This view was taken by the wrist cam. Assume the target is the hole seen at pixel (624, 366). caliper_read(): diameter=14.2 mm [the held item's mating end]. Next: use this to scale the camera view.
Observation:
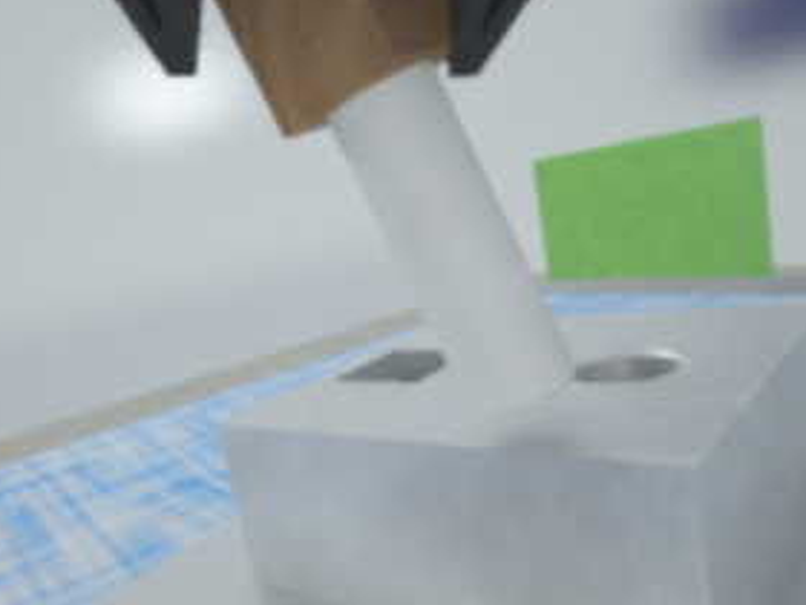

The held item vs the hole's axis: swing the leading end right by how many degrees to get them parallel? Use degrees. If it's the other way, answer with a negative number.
-16
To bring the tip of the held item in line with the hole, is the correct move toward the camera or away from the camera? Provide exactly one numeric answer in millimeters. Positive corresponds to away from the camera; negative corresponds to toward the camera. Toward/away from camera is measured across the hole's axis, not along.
+24
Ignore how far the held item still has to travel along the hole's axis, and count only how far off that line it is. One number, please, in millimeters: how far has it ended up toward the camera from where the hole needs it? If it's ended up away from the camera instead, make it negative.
+24 mm
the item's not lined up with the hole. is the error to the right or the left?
to the left
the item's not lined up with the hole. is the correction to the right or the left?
to the right
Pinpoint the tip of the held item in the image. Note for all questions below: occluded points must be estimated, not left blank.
[526, 395]
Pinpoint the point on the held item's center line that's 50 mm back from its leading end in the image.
[347, 27]
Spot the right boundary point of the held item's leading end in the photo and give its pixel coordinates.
[572, 377]
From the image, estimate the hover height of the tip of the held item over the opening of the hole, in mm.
5 mm
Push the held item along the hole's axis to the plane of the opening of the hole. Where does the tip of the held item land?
[531, 429]
